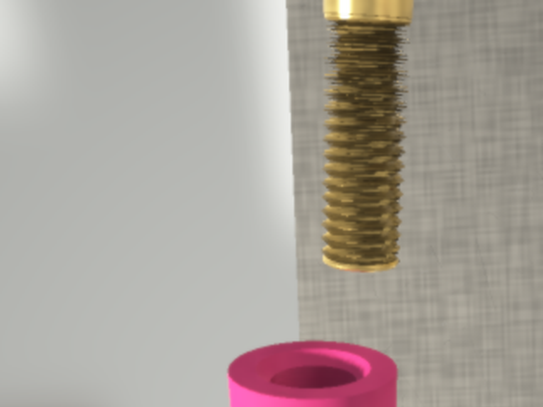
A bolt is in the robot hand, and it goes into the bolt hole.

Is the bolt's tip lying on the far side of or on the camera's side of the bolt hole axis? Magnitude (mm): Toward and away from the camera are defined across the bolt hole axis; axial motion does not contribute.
Far side, 4.0 mm
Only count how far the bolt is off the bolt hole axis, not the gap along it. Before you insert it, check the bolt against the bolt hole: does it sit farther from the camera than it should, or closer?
Farther
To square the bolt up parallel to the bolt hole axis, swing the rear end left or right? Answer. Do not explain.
Left
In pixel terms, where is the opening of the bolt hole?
(313, 367)
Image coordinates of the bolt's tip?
(360, 262)
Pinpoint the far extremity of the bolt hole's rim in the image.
(314, 353)
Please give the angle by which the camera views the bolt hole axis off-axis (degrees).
70 deg
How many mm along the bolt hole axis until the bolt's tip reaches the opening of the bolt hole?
6.9 mm
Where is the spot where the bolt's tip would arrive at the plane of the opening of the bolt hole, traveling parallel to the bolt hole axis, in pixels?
(360, 350)
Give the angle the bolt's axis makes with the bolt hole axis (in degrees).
2 deg
